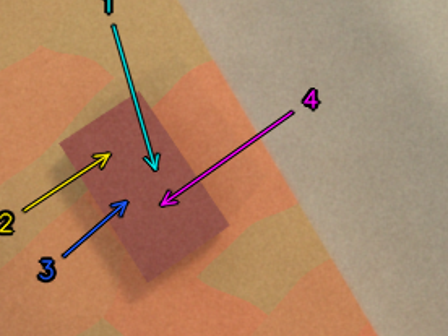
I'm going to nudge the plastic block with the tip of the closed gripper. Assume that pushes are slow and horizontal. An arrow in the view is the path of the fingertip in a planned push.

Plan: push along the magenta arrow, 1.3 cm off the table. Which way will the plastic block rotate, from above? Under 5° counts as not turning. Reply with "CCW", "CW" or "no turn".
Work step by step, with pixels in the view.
The push goes from [291, 112] to [162, 204].
In the view, it goes mostly left.
The center of mass is at [145, 185].
The push's line passes below the center of mass.
Pushing left, below the center of mass, turns it clockwise.
Answer: CW
